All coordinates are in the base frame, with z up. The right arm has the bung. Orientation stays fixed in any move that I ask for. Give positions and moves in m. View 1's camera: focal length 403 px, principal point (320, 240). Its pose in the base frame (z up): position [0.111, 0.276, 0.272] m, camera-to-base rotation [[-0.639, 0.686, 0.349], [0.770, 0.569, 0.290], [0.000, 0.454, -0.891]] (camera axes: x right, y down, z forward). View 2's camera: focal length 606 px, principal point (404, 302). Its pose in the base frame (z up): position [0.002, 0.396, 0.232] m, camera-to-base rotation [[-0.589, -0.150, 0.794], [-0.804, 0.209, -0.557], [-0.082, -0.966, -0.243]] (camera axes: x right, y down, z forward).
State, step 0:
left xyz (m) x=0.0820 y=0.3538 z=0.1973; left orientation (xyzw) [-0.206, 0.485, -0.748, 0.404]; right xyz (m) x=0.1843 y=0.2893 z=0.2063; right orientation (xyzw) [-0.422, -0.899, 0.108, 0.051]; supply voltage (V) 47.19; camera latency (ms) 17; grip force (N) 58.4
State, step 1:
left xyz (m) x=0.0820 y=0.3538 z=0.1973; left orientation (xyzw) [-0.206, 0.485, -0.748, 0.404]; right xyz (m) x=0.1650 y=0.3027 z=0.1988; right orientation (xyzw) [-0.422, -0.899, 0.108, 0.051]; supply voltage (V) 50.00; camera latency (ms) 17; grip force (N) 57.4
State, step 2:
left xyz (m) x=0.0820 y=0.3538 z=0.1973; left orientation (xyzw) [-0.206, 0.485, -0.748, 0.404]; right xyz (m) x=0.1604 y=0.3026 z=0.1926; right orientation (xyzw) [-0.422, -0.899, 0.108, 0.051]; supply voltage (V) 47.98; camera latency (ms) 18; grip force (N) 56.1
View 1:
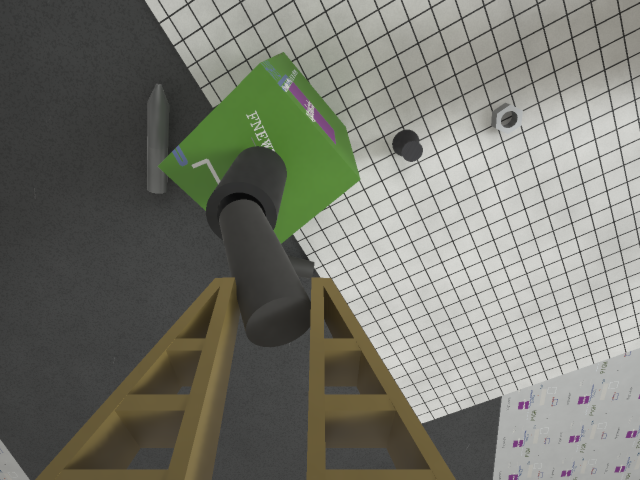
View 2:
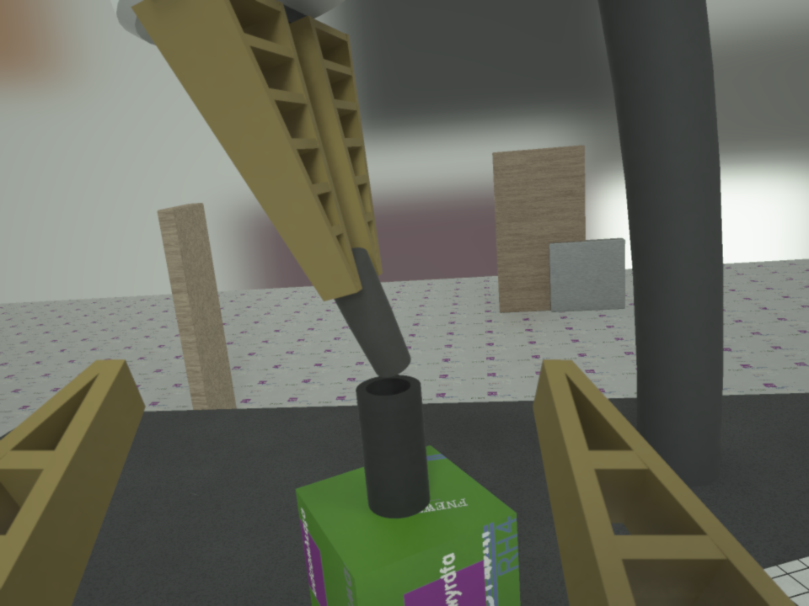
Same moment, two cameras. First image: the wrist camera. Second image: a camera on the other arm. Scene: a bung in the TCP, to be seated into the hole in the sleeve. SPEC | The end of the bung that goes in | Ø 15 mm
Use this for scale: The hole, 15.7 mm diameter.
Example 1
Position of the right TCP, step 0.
x=0.1843 y=0.2893 z=0.2063
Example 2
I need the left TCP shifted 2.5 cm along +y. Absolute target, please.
x=0.0820 y=0.3788 z=0.1973
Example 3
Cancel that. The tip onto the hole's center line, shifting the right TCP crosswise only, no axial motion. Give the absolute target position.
x=0.1638 y=0.3031 z=0.1926
